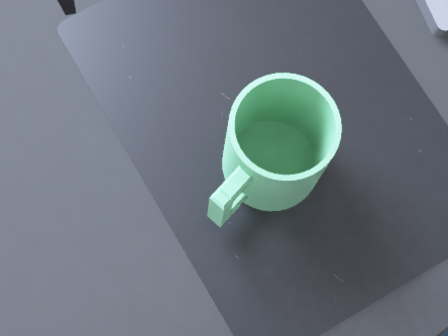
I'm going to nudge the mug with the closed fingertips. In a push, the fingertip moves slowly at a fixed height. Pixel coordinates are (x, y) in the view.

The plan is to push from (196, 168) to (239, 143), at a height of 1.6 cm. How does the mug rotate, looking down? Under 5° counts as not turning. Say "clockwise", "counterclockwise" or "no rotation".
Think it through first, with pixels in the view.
In the view, it goes mostly right.
The center of mass is at (270, 155). Projected to the push's height, it's at (266, 164).
The push's line passes above the center of mass.
Pushing right, above the center of mass, turns it clockwise.
Answer: clockwise
